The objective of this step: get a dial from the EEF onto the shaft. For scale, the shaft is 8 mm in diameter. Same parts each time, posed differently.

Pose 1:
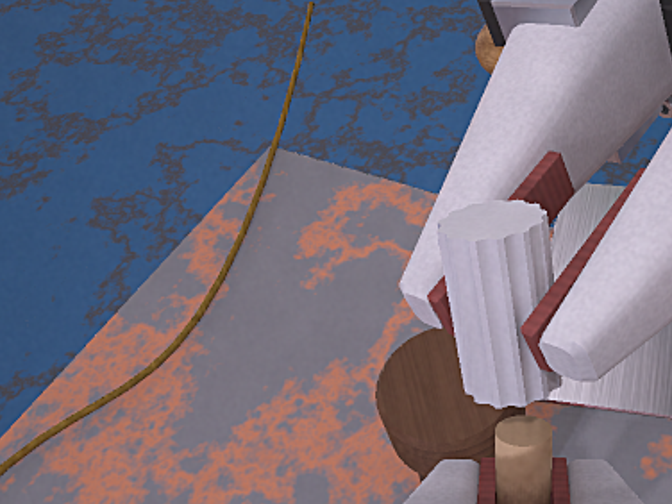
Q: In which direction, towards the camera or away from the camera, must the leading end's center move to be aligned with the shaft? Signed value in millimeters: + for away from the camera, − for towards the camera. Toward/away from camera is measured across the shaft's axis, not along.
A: -1.8
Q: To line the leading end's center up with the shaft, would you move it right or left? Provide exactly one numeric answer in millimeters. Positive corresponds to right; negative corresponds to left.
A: 1.3
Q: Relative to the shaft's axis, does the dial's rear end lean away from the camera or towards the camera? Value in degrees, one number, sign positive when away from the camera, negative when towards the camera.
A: -3.4
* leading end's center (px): [514, 379]
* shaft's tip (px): [523, 430]
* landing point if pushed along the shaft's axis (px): [514, 423]

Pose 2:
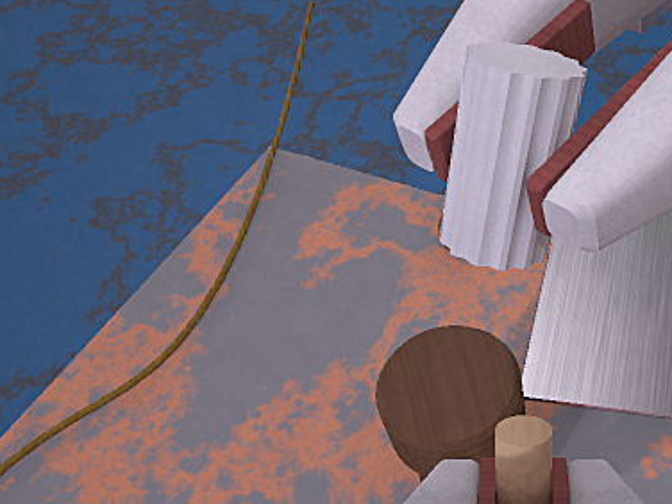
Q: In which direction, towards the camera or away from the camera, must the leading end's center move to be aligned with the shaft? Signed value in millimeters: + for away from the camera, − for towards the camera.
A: -1.3
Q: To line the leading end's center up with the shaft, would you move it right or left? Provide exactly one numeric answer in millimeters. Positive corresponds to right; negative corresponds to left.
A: 3.8
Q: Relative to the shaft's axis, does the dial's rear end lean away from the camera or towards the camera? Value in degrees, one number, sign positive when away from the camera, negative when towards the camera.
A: -8.0
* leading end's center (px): [493, 242]
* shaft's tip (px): [523, 430]
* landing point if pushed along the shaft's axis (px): [496, 425]

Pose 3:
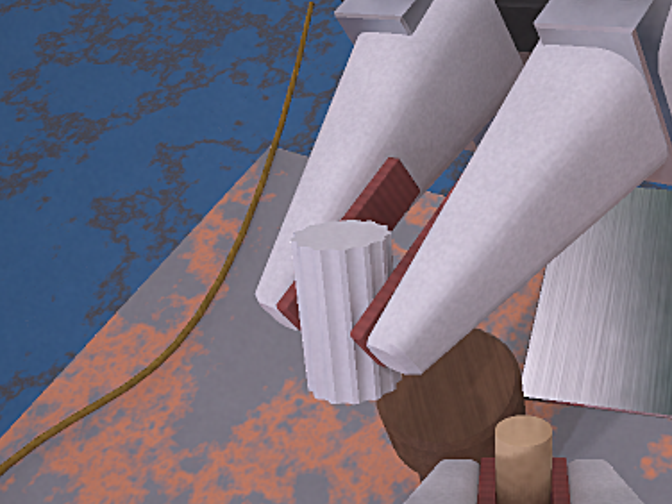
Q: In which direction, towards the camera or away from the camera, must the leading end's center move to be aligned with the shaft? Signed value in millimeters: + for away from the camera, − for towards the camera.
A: -15.7
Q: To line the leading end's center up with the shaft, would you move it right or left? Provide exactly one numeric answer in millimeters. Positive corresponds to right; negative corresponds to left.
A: 24.1
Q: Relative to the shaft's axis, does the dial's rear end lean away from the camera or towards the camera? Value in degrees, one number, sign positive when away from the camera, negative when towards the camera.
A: 0.3
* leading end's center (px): [355, 381]
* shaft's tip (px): [523, 430]
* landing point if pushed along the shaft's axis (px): [355, 386]

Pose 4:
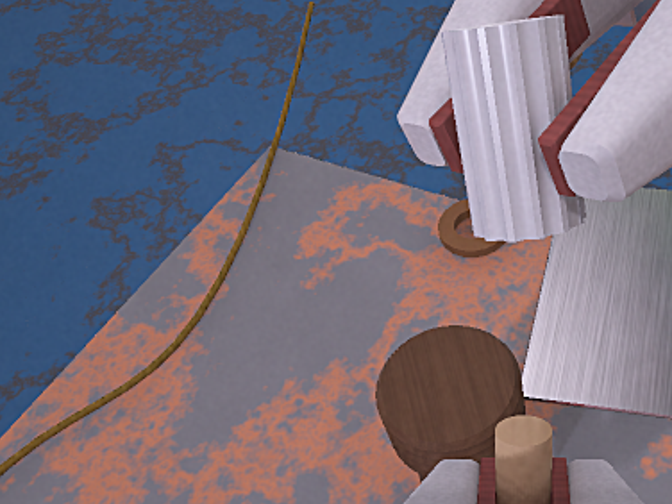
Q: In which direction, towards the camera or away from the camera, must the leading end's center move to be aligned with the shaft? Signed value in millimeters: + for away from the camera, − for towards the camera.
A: 1.8
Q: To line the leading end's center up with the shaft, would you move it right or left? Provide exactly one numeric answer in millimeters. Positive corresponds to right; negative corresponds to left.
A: -0.7
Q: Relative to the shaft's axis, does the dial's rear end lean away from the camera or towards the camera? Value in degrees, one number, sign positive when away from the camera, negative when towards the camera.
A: 2.7
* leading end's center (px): [529, 224]
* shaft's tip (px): [523, 430]
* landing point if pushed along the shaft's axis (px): [528, 437]

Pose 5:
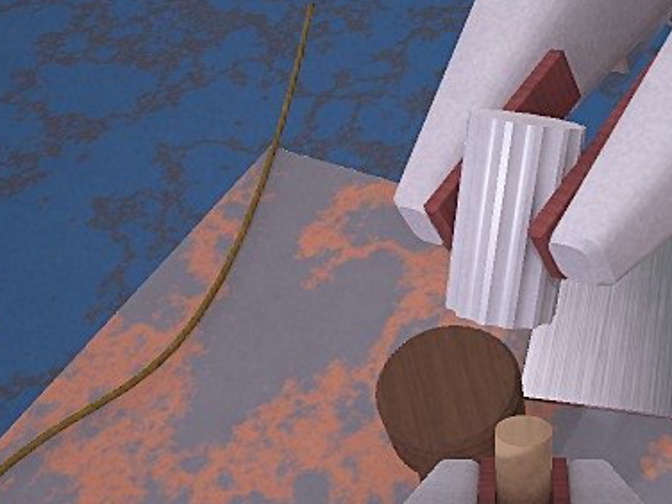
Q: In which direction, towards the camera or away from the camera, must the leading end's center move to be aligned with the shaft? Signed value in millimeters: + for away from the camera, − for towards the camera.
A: 3.6
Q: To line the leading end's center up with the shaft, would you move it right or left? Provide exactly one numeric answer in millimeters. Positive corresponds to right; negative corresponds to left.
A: 3.0
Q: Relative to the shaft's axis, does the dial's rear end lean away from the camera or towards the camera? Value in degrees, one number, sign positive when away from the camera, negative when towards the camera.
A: 4.9
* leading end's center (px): [499, 308]
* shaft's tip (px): [523, 430]
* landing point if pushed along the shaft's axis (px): [501, 445]

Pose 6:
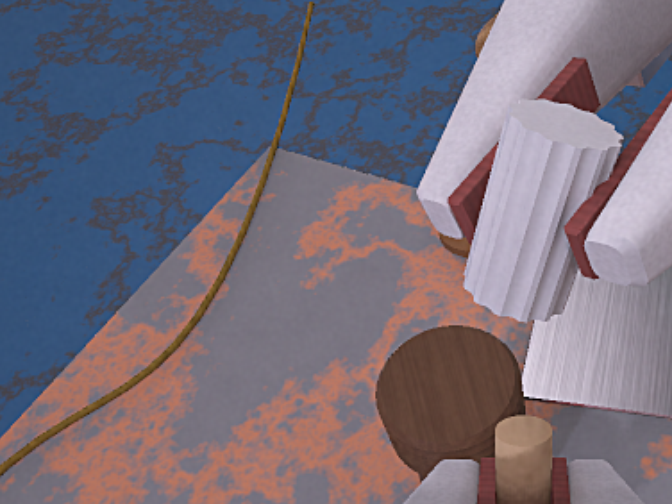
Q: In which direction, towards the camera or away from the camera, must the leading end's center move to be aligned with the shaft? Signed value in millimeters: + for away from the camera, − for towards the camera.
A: -1.2
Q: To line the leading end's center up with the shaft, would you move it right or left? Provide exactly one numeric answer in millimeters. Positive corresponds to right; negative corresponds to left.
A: 1.1
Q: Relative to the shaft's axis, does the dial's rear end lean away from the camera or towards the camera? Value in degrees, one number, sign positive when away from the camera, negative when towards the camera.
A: -9.7
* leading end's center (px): [514, 290]
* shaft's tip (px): [523, 430]
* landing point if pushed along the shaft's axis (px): [515, 425]

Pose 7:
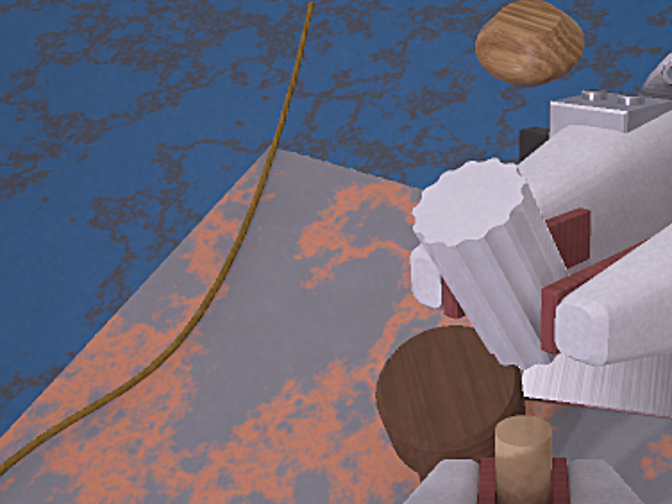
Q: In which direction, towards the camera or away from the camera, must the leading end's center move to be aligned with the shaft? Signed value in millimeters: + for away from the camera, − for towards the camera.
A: -1.6
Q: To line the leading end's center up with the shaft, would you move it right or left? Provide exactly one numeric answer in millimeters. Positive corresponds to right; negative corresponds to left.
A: -1.5
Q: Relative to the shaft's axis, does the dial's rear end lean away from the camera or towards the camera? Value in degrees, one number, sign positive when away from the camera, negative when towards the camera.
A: -25.6
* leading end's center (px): [534, 326]
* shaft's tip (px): [523, 430]
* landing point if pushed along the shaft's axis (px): [534, 424]

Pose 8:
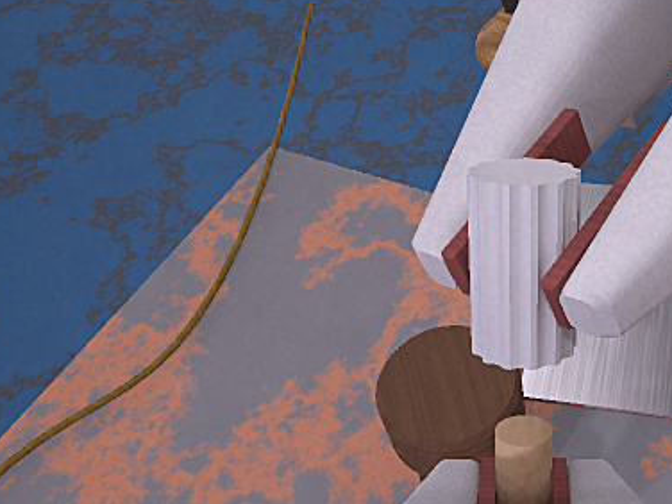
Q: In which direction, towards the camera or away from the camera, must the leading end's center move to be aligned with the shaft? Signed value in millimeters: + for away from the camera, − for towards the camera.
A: 0.0
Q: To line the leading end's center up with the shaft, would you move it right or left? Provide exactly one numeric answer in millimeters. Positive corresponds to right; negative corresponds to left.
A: 0.0
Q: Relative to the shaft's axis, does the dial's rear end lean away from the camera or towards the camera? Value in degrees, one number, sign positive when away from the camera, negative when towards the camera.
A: 0.0
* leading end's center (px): [523, 345]
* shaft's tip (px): [523, 430]
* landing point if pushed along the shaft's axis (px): [523, 430]
